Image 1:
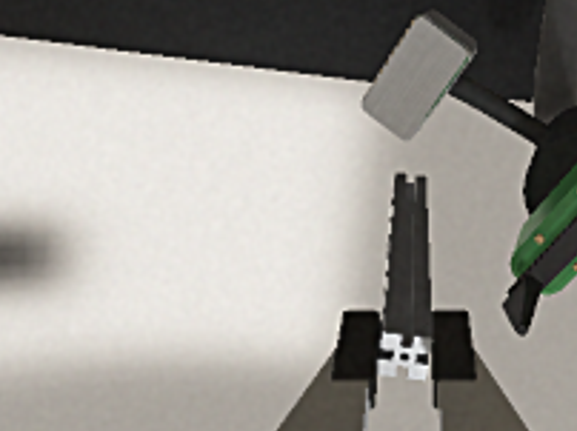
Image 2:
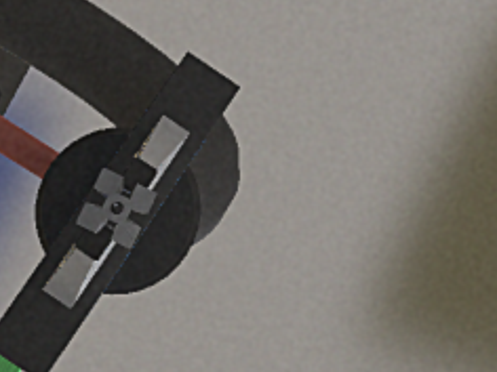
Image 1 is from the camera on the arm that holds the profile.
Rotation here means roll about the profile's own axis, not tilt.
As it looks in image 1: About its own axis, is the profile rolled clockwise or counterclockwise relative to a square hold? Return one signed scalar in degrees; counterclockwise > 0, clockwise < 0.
-9

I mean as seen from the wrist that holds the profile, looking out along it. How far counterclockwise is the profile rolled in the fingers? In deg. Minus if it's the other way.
-9

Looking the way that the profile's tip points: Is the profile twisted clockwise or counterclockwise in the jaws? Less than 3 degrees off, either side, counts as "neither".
clockwise

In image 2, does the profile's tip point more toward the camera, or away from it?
toward

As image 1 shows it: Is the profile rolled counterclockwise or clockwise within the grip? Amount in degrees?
9 degrees clockwise
